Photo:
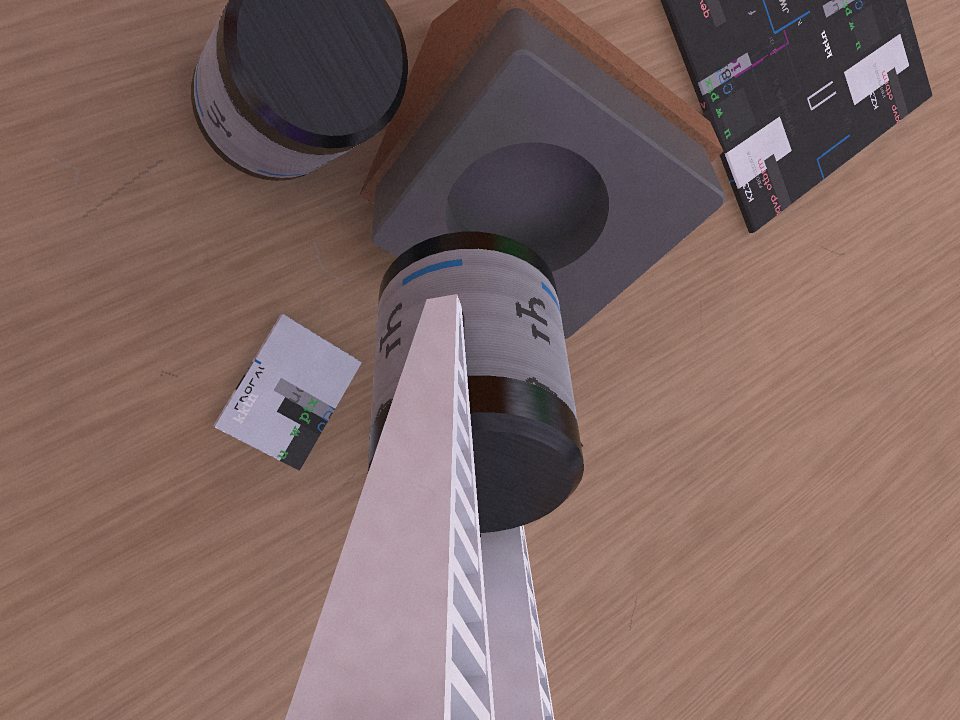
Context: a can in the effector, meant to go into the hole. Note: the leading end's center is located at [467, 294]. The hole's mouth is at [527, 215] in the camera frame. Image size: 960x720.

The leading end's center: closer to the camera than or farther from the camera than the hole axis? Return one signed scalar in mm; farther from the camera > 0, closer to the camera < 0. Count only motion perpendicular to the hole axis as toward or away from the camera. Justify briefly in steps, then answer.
Leading end at [467, 294], hole at [527, 215]
Gap along the axis ≈ 30.3 mm
Pushed straight in, it lands at [464, 205]
Its miss has a component of 15.7 px closer to the camera
Scale that way ≈ 3.48 px/mm
Offset = 15.7 / 3.48 = 4.5 mm
So: -4.5
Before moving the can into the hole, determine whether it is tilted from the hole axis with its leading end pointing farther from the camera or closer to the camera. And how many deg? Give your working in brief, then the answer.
Leading end at [467, 294]
30 mm back along its center line: [473, 410]
If it were straight, that would be at [472, 408]
The difference has a component of 2.4 px farther from the camera
At about 3.46 px/mm, that's 2.4 / 3.46 = 0.7 mm
Its tail end leans asin(0.7 / 30) = 1° that way, so its leading end points closer to the camera
So: 1° closer
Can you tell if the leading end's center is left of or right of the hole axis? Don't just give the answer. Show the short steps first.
Leading end at [467, 294], hole at [527, 215]
Gap along the axis ≈ 30.3 mm
Pushed straight in, it lands at [464, 205]
Its miss has a component of 61.8 px left
Scale that way ≈ 4.26 px/mm
Offset = 61.8 / 4.26 = 14.5 mm
So: left
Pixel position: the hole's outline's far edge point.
[530, 276]
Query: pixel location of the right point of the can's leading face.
[545, 286]
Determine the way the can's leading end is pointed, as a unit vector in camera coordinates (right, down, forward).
[-0.04, -0.76, 0.65]
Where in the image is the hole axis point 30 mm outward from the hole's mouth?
[538, 302]
